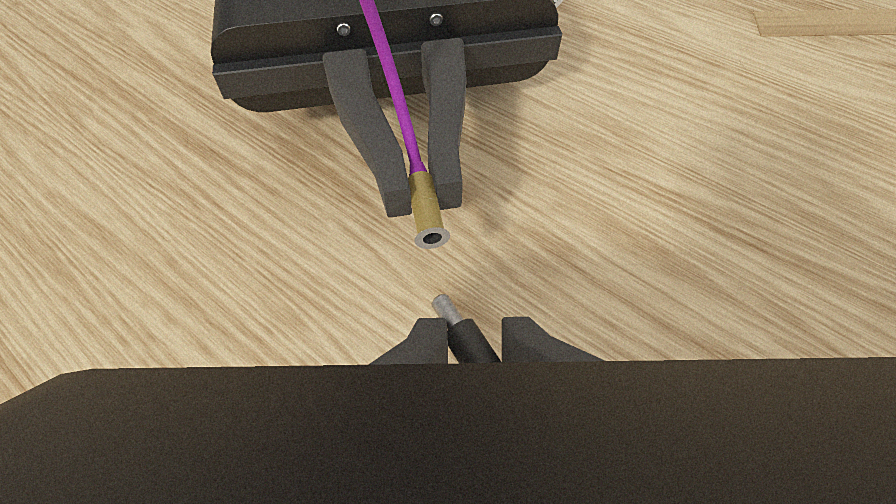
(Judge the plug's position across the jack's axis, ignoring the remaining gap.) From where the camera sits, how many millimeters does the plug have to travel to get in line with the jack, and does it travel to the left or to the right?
1.9 mm, to the right
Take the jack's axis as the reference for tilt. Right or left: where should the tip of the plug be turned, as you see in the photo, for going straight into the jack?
right
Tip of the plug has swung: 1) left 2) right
1
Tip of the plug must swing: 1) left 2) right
2
